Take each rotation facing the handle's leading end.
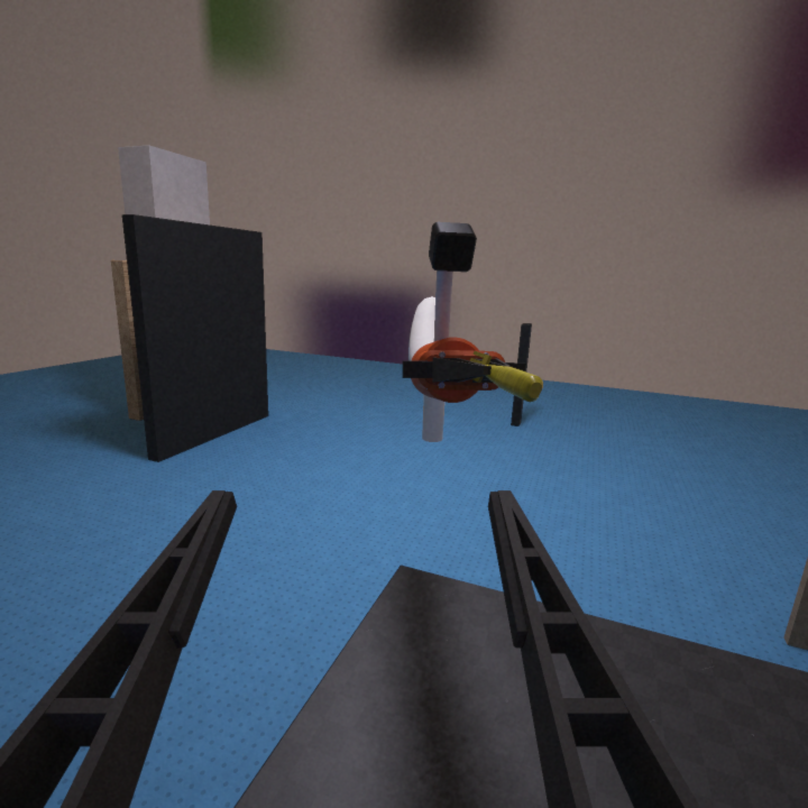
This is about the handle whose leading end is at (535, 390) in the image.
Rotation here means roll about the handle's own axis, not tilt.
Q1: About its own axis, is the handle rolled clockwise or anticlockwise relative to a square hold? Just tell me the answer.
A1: Clockwise
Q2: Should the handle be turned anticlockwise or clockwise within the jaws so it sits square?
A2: Anticlockwise
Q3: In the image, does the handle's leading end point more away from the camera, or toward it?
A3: Toward
